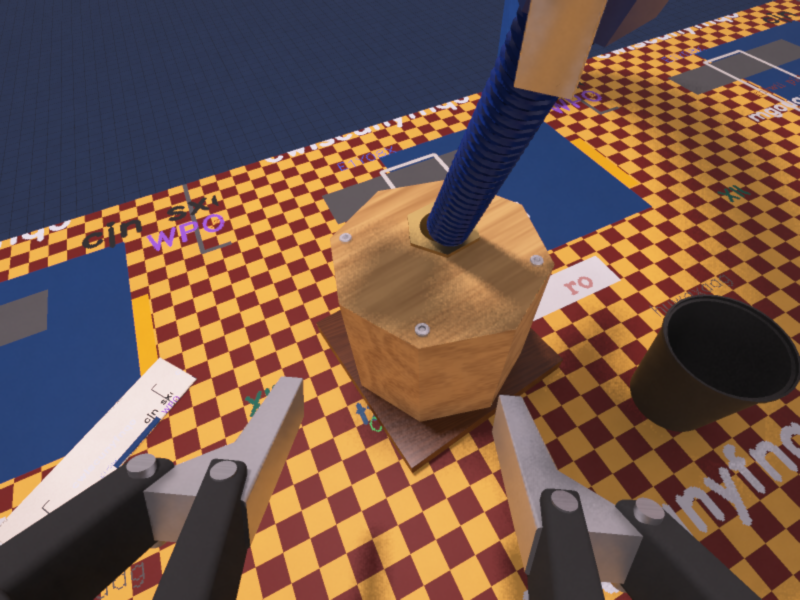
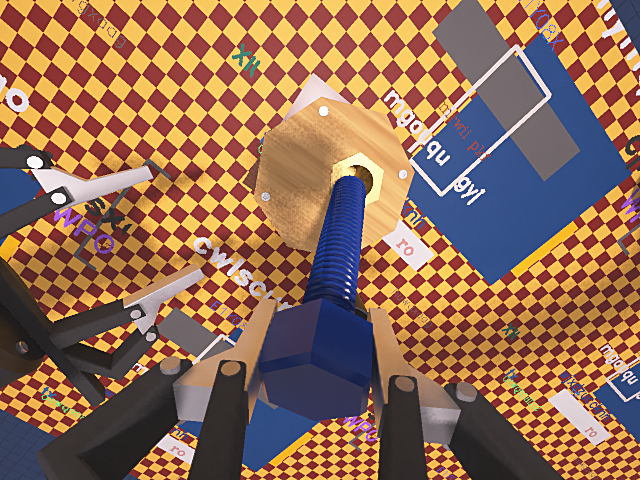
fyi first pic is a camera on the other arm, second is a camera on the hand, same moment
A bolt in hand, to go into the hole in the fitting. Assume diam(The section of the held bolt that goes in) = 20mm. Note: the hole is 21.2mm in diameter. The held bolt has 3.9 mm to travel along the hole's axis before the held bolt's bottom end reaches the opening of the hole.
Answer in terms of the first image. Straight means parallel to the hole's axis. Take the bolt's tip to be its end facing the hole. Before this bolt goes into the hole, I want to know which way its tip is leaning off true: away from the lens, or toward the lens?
Away from the lens
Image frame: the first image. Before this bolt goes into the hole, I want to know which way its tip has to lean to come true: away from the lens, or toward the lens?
Toward the lens
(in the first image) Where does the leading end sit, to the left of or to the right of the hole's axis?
right
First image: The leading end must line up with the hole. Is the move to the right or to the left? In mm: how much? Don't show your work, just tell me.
left, 2.5 mm
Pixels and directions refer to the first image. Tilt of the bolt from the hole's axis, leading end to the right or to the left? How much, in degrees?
left, 13 deg
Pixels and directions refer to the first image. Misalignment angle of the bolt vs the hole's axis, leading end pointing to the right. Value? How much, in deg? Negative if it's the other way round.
-13
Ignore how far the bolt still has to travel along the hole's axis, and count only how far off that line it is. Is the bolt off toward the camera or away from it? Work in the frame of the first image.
toward
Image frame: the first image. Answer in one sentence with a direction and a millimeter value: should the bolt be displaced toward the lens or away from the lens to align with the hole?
It should be displaced 5.1 mm away from the lens.
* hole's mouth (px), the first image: (442, 225)
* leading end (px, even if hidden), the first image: (448, 227)
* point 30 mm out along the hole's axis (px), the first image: (445, 171)
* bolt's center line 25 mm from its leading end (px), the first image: (465, 195)
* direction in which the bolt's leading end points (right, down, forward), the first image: [-0.16, 0.33, 0.93]
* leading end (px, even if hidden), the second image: (349, 189)
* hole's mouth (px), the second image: (356, 182)
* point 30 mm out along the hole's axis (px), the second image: (364, 192)
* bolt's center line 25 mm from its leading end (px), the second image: (345, 211)
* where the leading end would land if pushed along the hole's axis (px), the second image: (348, 188)
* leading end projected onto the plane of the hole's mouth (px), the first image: (447, 234)
